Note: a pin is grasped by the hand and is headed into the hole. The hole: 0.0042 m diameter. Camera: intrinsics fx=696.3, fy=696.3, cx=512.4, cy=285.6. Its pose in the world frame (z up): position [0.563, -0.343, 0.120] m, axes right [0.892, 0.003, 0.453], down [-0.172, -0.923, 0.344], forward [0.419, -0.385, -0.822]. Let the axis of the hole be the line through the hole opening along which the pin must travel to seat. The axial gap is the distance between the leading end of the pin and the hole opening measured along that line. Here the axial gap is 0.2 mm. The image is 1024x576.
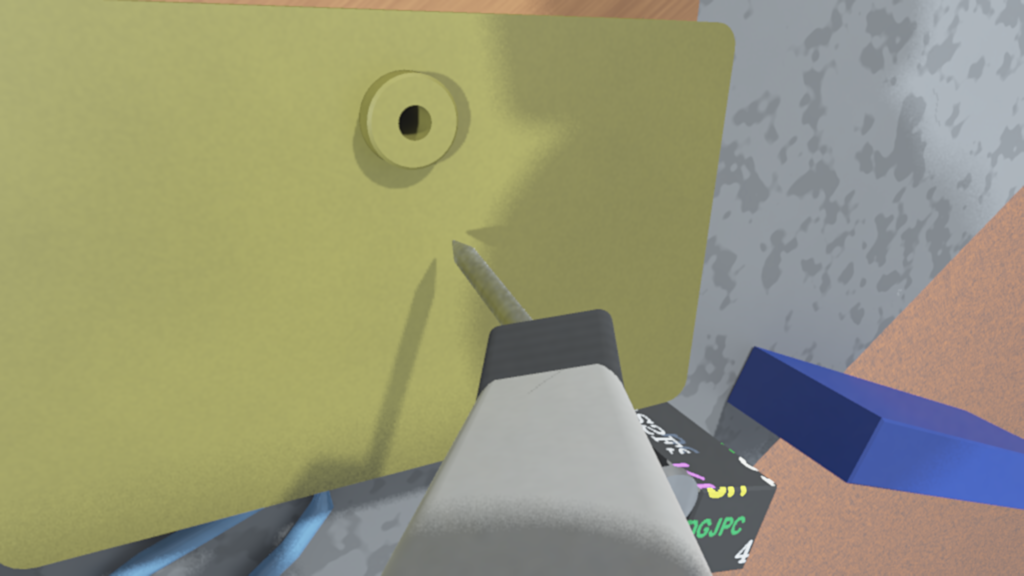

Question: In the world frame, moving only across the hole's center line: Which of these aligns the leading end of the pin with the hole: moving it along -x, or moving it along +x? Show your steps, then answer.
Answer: Move right ≈ -4.3 mm, along [1.00, 0.00, 0.00]
Move down in the image ≈ -15.6 mm, along [0.00, -1.00, 0.00]
x: -4.3 × 1.0 + -15.6 × 0.0 = -4.3 mm
So: -x

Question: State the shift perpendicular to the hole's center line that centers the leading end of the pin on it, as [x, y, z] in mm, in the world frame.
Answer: [-4.4, 15.6, 0.0]

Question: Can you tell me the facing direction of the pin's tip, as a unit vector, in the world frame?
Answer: [0.06, 0.13, -0.99]

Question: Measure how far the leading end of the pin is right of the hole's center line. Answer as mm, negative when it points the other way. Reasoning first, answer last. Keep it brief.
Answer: Tip at (453, 241), hole at (415, 123)
Gap along the axis ≈ 0.2 mm
Pushed straight in, it lands at (452, 240)
Its miss has a component of 32.4 px right
Scale that way ≈ 7.52 px/mm
Offset = 32.4 / 7.52 = 4.3 mm
So: 4.3

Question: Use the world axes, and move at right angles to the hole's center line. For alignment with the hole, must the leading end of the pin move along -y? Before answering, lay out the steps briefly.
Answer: Move right ≈ -4.3 mm, along [1.00, 0.00, 0.00]
Move down in the image ≈ -15.6 mm, along [0.00, -1.00, 0.00]
y: -4.3 × 0.0 + -15.6 × -1.0 = 15.6 mm
So: No

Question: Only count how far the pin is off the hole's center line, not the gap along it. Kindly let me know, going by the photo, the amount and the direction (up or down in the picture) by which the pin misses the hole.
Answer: Down, 15.6 mm

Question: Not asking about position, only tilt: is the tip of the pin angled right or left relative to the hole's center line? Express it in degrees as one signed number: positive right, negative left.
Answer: 4

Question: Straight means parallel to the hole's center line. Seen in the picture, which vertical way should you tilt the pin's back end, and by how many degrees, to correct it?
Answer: Up, 7°

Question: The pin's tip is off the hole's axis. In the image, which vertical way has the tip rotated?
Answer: Up

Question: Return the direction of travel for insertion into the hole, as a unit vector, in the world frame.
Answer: [0.00, 0.00, -1.00]

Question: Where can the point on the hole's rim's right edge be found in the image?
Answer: (431, 121)

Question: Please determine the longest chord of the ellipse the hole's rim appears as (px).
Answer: 36

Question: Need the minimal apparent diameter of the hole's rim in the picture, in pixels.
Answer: 33

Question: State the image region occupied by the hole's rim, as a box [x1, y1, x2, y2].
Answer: [398, 105, 431, 140]

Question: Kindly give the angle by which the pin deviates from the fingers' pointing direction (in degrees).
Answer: 28

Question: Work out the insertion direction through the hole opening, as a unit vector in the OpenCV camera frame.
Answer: [-0.45, -0.34, 0.82]

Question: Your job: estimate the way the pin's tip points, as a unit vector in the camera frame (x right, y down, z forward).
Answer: [-0.39, -0.47, 0.79]
